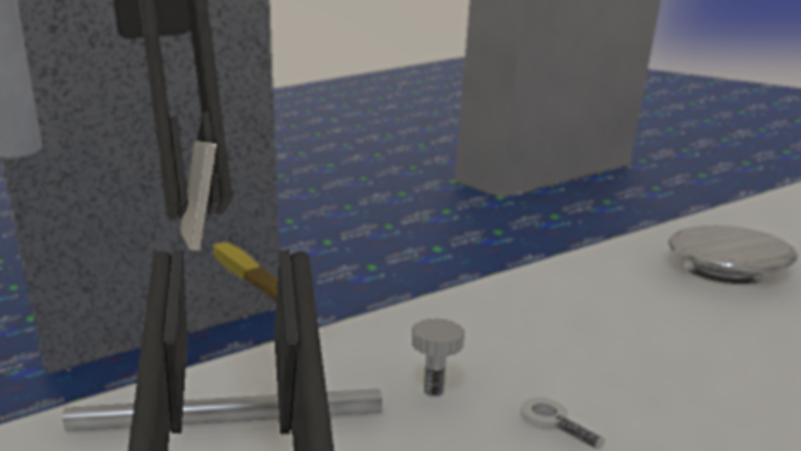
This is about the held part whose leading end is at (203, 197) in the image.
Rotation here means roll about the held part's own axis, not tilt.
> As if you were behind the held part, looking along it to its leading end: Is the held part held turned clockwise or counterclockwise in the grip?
Counterclockwise
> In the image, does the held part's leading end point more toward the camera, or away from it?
Toward
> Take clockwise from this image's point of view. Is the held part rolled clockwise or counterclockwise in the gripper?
Clockwise
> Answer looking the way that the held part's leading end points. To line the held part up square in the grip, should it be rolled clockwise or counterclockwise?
Clockwise
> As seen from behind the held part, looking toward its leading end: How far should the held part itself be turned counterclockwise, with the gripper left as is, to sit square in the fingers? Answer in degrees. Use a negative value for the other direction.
-15
